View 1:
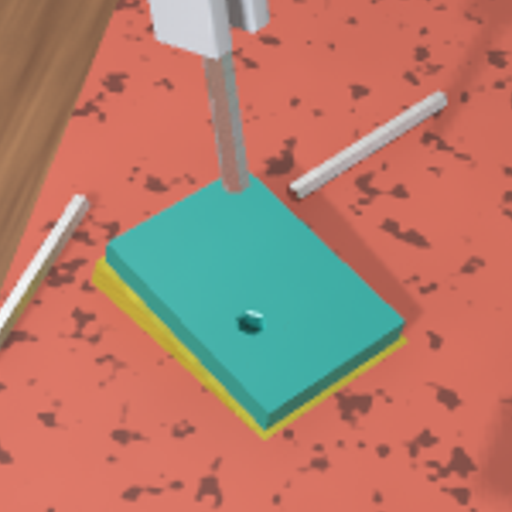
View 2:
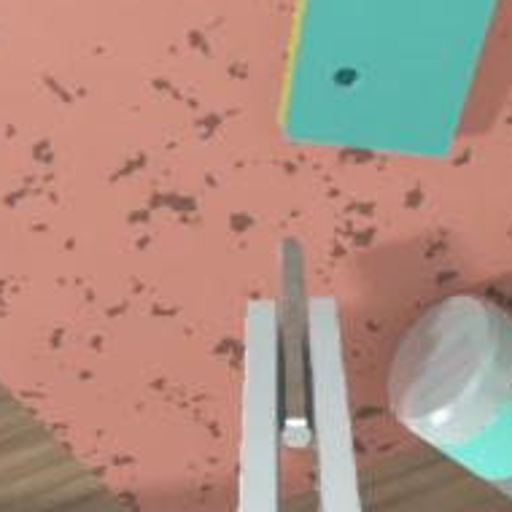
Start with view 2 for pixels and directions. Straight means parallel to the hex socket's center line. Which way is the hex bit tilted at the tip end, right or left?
Left
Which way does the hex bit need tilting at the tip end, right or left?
Right
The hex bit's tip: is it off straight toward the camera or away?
Away, by 18°.
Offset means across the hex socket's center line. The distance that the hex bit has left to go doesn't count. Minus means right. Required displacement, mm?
-14 mm
